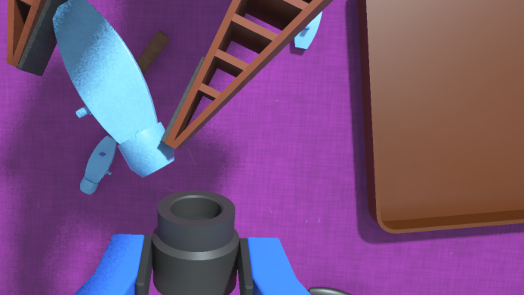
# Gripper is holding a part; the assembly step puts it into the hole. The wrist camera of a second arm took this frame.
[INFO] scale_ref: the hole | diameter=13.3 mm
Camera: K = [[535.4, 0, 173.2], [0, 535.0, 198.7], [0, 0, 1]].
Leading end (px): x=158, y=168
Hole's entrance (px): x=196, y=207
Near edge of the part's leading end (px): x=154, y=171
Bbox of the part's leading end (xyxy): [142, 159, 174, 177]
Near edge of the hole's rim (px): x=196, y=219
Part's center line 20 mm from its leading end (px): x=116, y=93
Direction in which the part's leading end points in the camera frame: [0.48, 0.87, 0.10]
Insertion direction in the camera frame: [0.00, 0.89, 0.45]
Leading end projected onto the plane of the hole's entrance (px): x=159, y=220
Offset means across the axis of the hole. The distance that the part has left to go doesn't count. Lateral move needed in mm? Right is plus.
9.4 mm
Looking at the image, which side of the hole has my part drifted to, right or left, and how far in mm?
Left, 9.4 mm
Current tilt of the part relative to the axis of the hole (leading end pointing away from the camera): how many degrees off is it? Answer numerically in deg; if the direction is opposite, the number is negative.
-20
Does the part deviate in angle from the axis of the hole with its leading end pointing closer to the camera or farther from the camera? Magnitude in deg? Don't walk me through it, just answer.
20 degrees closer
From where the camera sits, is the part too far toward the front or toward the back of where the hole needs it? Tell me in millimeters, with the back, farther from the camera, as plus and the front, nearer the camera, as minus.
-7.3 mm
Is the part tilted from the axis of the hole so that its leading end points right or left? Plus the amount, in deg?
29 degrees right
